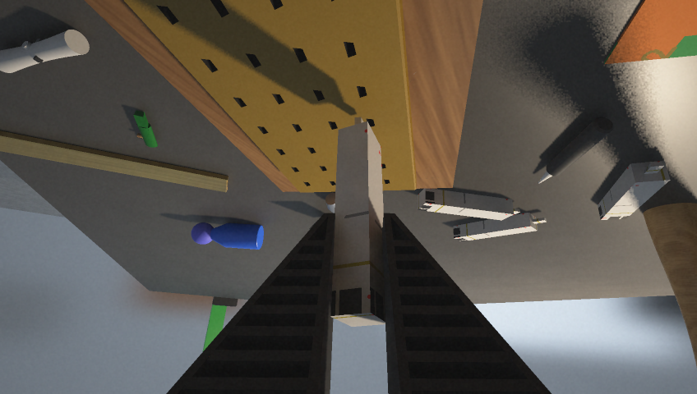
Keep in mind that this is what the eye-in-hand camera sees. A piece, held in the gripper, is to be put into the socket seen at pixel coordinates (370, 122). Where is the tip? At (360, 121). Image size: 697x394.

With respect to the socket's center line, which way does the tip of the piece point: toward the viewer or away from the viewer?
away
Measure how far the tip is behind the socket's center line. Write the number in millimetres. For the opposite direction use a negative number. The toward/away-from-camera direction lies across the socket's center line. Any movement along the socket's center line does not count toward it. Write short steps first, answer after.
Tip at (360, 121), socket at (370, 122)
Gap along the axis ≈ 2.4 mm
Pushed straight in, it lands at (360, 116)
Its miss has a component of 6.3 px toward the viewer
Scale that way ≈ 1.49 px/mm
Offset = 6.3 / 1.49 = 4.2 mm
Answer: -4.2
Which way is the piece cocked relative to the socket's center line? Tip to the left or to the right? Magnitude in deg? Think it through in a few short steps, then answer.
Tip at (360, 121)
50 mm back along its center line: (360, 239)
If it were straight, that would be at (351, 248)
The difference has a component of 8.0 px to the right
At about 3.12 px/mm, that's 8.0 / 3.12 = 2.6 mm
Its back end leans asin(2.6 / 50) = 3° that way, so its tip points to the left
Answer: left, 3 degrees
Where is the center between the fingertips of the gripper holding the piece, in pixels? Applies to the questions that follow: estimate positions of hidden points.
(359, 224)
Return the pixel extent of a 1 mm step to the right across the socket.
2.5
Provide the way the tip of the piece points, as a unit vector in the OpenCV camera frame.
[0.01, -0.85, 0.52]
